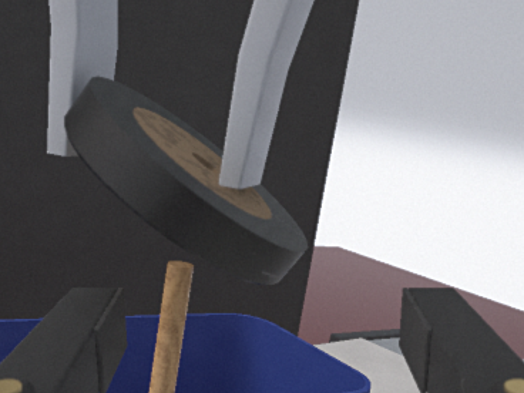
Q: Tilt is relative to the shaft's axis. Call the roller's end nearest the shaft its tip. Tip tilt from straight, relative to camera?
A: 9° away from the camera.

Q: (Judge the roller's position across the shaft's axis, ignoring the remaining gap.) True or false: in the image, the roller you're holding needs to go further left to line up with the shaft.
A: False

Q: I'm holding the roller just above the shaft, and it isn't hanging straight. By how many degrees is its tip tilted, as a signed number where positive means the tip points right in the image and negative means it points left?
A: -29°

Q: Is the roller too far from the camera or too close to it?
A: Too close to the camera, by 9.5 mm.
